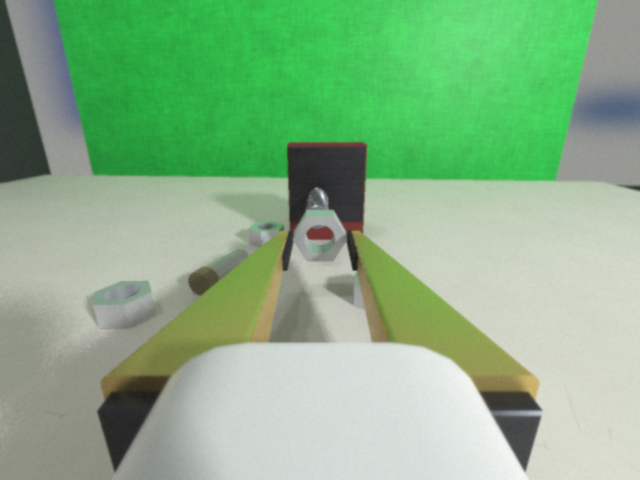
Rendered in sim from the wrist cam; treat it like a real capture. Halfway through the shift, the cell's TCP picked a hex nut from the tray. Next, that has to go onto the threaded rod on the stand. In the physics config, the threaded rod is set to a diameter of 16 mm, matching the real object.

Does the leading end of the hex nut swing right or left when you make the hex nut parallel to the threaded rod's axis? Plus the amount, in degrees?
0.0 deg
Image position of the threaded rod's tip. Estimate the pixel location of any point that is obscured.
[316, 217]
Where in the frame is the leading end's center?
[320, 231]
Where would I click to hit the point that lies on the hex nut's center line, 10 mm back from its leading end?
[320, 237]
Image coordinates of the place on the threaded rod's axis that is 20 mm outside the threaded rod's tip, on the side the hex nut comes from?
[316, 226]
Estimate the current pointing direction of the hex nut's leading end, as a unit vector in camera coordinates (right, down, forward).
[0.00, -0.34, 0.94]
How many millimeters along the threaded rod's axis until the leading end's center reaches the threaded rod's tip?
27.6 mm
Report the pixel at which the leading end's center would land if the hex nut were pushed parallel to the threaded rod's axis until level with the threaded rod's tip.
[320, 218]
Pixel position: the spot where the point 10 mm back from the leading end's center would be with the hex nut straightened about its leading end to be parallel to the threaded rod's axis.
[320, 237]
